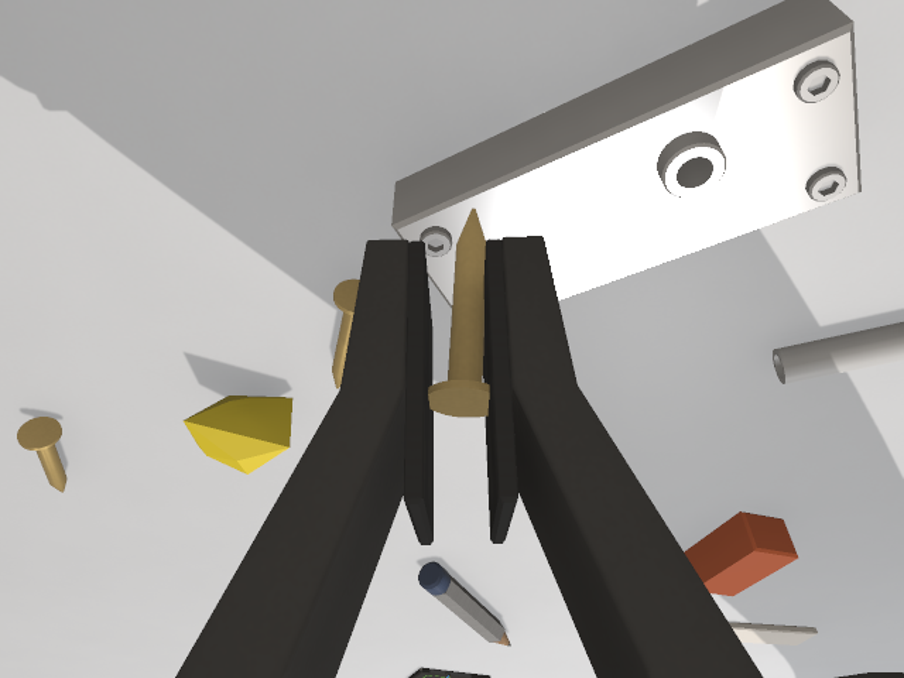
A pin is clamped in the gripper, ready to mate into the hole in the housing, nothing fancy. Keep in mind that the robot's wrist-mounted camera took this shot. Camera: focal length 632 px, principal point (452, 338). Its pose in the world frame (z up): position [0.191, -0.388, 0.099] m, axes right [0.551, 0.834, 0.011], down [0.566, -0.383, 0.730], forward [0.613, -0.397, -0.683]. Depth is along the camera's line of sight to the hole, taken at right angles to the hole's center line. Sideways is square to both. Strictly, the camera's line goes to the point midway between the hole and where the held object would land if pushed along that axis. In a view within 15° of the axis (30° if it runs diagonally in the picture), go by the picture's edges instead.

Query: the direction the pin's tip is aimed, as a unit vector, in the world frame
[-0.18, 0.20, -0.96]
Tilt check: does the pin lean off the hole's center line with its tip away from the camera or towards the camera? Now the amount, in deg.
13° towards
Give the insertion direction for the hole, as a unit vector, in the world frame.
[0.00, 0.00, -1.00]
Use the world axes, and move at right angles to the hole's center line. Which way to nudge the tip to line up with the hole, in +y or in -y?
+y
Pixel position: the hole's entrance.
(694, 172)
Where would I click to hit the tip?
(473, 209)
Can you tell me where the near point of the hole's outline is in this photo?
(693, 158)
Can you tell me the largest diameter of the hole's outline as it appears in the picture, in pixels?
40
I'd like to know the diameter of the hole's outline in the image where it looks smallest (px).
28
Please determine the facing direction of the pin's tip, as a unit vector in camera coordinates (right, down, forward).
[0.06, -0.88, 0.47]
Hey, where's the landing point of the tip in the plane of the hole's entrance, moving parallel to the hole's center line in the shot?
(472, 193)
